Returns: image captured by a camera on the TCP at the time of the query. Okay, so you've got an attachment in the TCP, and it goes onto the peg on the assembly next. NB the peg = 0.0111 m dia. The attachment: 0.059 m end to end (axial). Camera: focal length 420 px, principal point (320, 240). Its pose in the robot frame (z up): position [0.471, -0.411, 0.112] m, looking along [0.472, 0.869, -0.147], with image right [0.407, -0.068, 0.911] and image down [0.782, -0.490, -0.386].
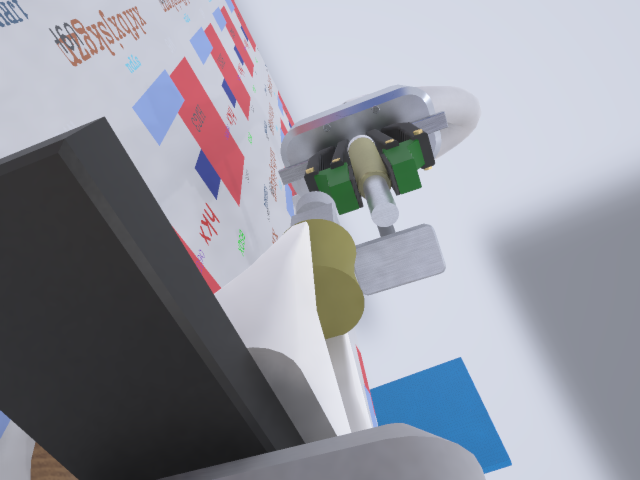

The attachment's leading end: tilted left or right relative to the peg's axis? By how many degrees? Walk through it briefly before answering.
Leading end at (316, 209)
50 mm back along its center line: (316, 286)
If it were straight, that would be at (319, 287)
The difference has a component of 2.7 px left
At about 3.49 px/mm, that's 2.7 / 3.49 = 0.8 mm
Its back end leans asin(0.8 / 50) = 1° that way, so its leading end points right
Answer: 1° right
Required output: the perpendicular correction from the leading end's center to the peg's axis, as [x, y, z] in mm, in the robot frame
[14.8, -1.0, 23.6]
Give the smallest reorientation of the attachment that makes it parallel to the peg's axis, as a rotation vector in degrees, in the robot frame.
[-1, 0, 1]
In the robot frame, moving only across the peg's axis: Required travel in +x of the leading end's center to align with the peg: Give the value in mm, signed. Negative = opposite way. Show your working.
Move right ≈ 26.1 mm, along [0.20, -0.04, 0.98]
Move away from the camera ≈ 9.8 mm, along [0.98, 0.01, -0.20]
x: 26.1 × 0.2 + 9.8 × 0.98 = 14.8 mm
Answer: +14.8
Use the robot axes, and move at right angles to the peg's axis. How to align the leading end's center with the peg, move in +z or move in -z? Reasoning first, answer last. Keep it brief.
Move right ≈ 26.1 mm, along [0.20, -0.04, 0.98]
Move away from the camera ≈ 9.8 mm, along [0.98, 0.01, -0.20]
z: 26.1 × 0.98 + 9.8 × -0.2 = 23.6 mm
Answer: +z
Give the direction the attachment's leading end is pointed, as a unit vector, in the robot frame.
[0.02, 1.00, 0.05]
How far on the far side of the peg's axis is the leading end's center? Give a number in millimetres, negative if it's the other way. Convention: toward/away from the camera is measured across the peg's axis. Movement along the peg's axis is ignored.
-9.8
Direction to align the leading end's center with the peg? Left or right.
right
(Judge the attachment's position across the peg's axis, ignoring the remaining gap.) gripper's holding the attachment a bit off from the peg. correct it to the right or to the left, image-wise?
to the right
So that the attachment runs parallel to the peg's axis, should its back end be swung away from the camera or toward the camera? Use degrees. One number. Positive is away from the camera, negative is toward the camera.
+1
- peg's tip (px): (385, 214)
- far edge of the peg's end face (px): (387, 226)
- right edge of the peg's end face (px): (398, 212)
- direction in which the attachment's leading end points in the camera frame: [-0.01, -0.50, 0.87]
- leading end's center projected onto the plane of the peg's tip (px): (315, 207)
